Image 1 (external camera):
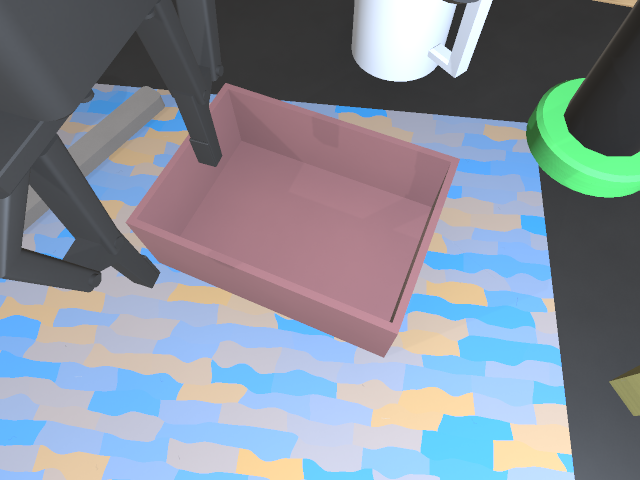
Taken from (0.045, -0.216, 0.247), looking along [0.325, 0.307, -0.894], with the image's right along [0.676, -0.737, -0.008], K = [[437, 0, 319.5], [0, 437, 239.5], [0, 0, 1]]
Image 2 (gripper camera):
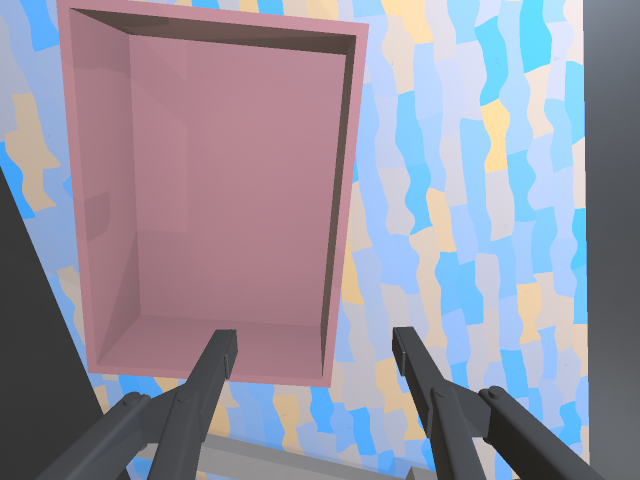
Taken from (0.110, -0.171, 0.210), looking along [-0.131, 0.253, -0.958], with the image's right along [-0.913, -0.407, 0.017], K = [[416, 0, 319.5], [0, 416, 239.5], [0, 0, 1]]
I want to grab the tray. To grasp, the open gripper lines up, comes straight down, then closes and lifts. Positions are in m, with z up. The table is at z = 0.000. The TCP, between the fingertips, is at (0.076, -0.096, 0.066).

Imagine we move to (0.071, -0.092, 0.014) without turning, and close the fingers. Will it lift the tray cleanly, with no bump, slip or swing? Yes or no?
Yes

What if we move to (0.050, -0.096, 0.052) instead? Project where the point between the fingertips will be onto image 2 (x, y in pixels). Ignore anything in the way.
(370, 343)

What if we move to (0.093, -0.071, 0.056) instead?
(253, 360)
